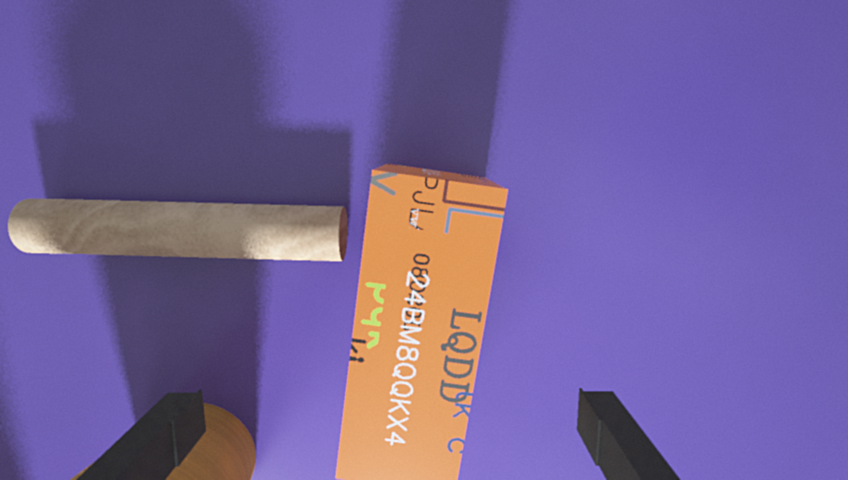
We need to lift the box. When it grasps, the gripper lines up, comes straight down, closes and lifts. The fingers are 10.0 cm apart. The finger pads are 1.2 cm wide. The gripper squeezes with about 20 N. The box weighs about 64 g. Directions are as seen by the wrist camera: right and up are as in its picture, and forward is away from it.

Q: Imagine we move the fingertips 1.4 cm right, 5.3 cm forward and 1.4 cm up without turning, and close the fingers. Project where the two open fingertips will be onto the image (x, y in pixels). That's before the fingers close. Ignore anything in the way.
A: [304, 324] and [568, 323]

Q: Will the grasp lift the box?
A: Yes

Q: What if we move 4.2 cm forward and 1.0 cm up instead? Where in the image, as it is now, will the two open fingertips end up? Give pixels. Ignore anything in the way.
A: [259, 339] and [539, 337]

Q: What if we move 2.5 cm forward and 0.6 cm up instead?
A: [239, 365] and [552, 364]
